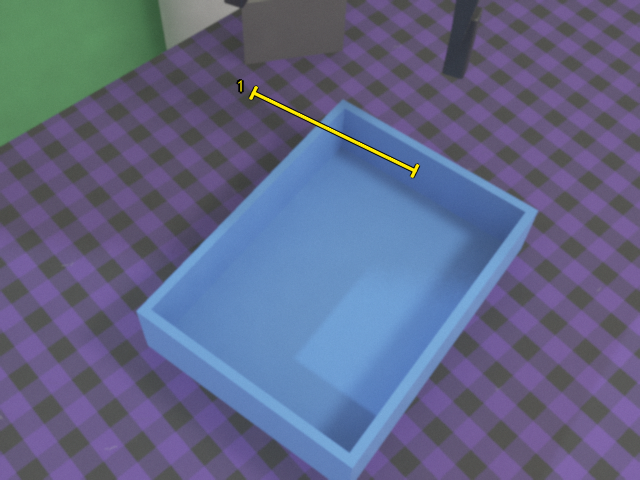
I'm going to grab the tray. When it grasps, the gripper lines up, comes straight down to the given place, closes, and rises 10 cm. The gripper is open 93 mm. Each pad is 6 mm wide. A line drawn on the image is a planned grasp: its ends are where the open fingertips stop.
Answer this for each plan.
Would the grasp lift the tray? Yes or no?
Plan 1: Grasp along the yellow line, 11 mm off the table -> No
